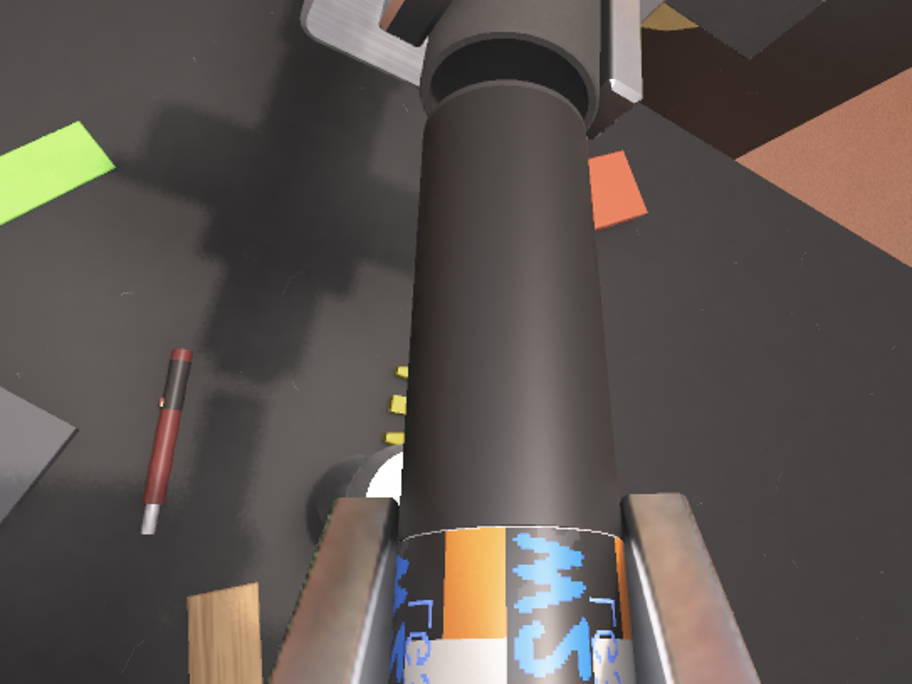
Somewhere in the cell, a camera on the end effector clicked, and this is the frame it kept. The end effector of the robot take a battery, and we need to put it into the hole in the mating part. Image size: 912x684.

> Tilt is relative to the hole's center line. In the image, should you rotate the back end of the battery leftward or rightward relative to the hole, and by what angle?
Leftward, 5°
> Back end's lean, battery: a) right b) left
a
